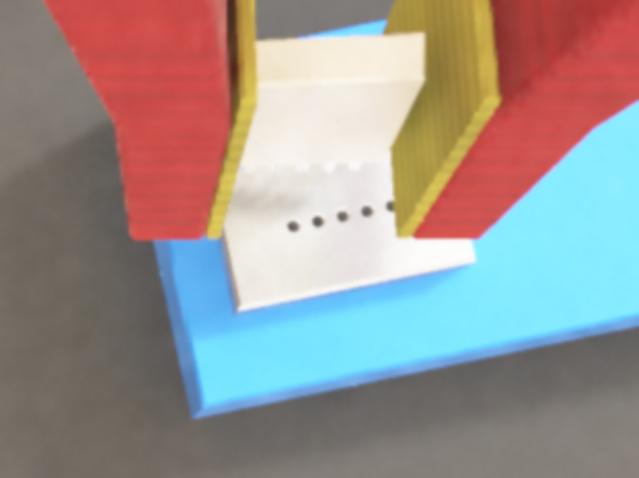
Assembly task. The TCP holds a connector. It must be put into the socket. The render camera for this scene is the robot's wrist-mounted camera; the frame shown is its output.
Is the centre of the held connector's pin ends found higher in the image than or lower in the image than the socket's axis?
Higher
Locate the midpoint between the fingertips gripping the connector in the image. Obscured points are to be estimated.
(301, 133)
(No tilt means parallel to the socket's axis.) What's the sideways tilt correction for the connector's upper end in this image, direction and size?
Right, 7°
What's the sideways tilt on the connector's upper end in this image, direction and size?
Left, 7°
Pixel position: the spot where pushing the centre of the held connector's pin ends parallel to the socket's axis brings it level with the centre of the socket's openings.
(298, 174)
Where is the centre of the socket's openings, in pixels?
(342, 215)
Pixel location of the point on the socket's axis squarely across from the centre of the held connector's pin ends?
(347, 209)
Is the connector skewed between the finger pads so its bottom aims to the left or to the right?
Right
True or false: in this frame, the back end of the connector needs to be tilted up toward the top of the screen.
True
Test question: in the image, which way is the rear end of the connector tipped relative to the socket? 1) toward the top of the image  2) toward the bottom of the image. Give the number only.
2
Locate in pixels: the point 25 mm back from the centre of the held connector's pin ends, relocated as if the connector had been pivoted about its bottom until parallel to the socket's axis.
(365, 62)
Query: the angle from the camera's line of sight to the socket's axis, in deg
20 degrees
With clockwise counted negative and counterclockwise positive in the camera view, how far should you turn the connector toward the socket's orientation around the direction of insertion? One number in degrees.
+12°
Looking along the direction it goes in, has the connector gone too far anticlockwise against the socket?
No
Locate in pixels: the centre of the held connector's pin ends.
(302, 167)
